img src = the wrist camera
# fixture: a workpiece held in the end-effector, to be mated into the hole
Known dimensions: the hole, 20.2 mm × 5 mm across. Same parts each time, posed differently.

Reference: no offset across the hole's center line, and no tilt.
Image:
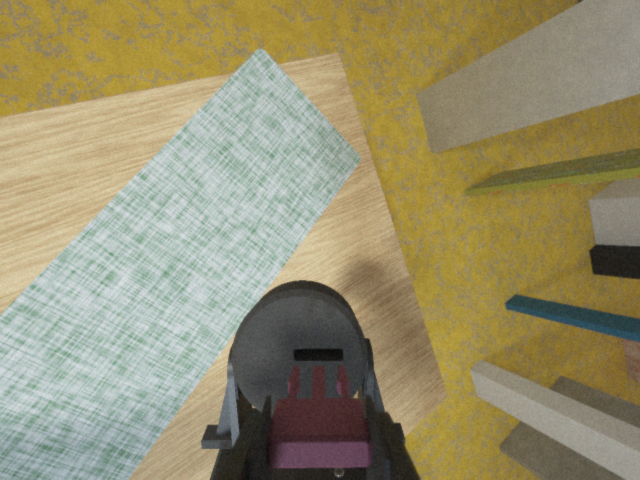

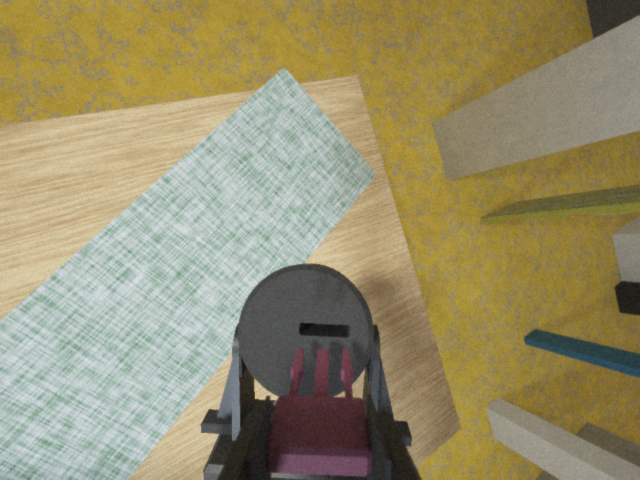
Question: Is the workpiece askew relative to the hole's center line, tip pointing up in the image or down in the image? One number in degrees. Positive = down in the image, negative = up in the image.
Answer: -18

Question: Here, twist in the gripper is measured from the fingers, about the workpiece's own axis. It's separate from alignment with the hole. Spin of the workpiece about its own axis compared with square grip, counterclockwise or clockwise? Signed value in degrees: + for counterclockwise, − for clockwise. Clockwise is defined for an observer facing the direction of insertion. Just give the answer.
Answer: 0

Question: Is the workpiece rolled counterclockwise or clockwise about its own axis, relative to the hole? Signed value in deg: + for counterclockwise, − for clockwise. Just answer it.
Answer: 2

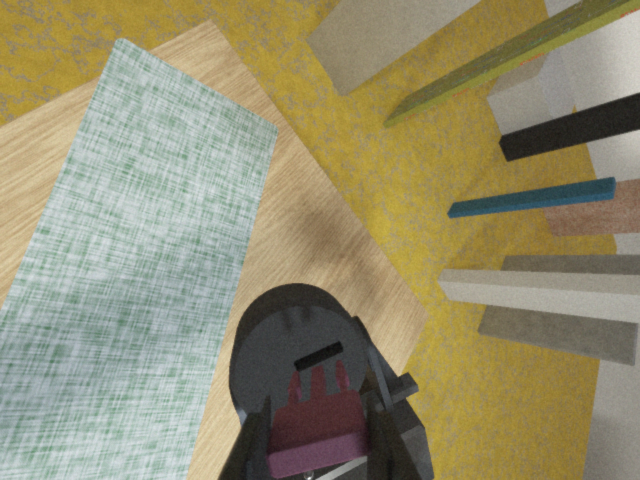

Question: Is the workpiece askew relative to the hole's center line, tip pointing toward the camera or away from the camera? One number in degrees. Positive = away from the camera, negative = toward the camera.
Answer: 8

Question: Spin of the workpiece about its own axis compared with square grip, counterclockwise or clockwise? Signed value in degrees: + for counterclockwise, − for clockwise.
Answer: 14

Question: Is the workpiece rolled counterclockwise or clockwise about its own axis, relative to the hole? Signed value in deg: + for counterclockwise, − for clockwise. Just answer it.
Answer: -7

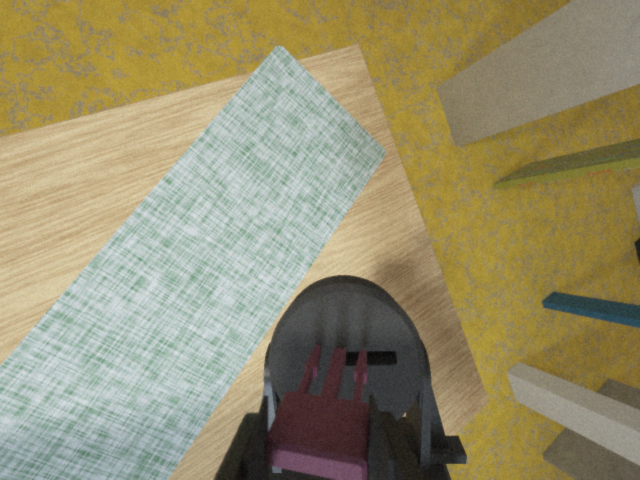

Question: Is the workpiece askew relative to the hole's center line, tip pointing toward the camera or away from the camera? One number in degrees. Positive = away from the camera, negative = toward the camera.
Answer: -15

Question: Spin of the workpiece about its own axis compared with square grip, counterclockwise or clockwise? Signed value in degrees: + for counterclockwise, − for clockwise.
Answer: 2

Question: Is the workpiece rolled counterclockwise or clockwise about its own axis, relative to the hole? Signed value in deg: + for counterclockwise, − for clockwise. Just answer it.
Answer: -2

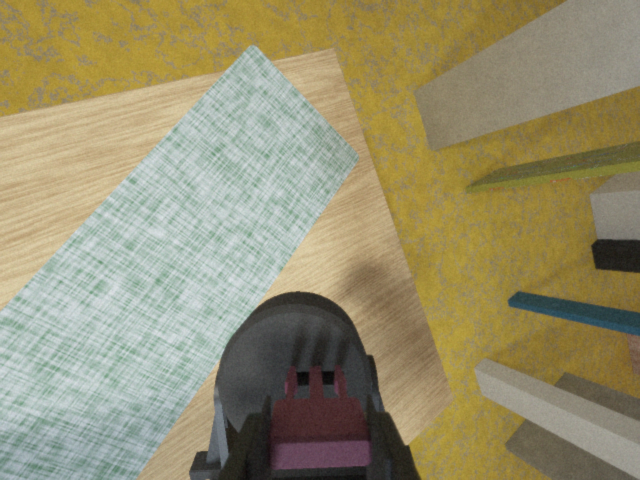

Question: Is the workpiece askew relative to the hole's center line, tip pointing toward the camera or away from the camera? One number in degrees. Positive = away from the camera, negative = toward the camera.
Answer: 0

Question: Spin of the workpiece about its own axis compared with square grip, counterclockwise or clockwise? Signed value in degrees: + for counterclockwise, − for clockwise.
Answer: 0

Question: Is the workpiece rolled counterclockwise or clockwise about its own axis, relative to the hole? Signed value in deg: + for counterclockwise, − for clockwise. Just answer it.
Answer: -1

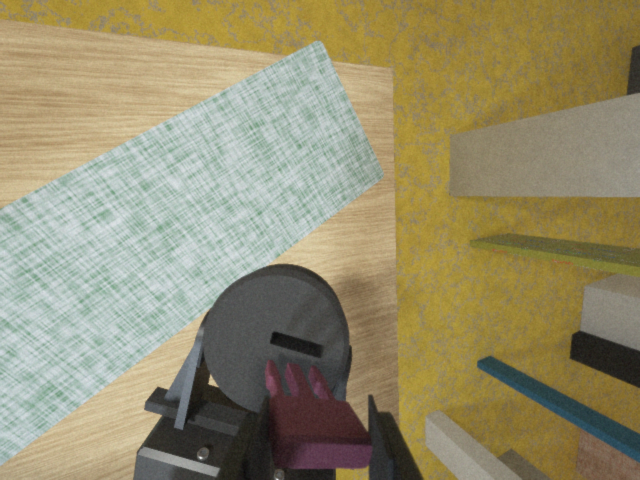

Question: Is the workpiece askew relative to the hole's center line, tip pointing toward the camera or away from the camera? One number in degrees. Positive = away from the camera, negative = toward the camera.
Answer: -2

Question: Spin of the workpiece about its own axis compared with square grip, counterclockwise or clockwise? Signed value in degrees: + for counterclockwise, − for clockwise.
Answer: -16

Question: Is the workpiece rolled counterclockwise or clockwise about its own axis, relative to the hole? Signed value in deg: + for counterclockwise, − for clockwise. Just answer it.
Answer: 1

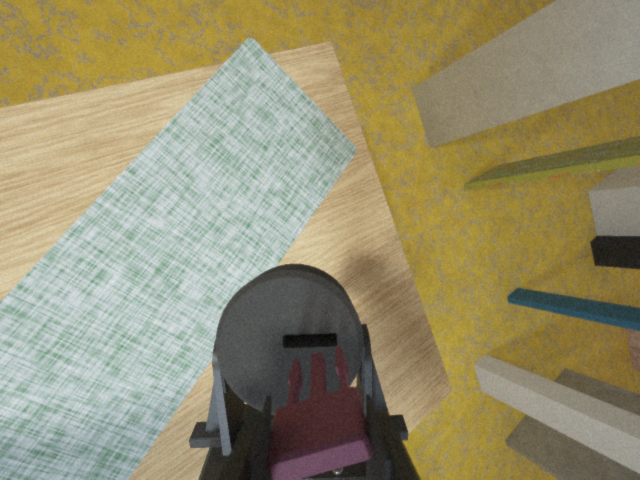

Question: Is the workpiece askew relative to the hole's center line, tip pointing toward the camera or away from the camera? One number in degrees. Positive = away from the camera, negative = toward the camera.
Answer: -10

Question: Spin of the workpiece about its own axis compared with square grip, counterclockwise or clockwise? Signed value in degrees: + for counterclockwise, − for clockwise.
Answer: 18

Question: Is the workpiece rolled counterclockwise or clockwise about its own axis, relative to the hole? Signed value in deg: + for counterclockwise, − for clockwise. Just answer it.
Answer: 17

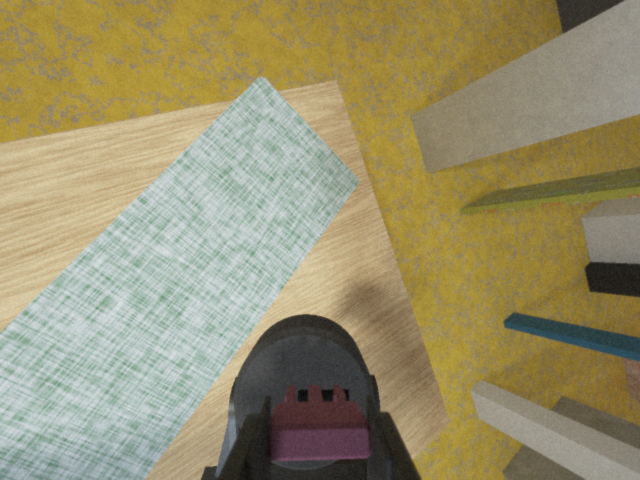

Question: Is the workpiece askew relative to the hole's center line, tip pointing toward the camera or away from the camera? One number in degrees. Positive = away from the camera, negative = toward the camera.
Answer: 10

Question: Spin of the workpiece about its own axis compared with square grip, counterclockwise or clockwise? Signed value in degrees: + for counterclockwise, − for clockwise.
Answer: 0

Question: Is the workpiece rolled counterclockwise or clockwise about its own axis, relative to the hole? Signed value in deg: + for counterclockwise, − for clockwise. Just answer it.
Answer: -1
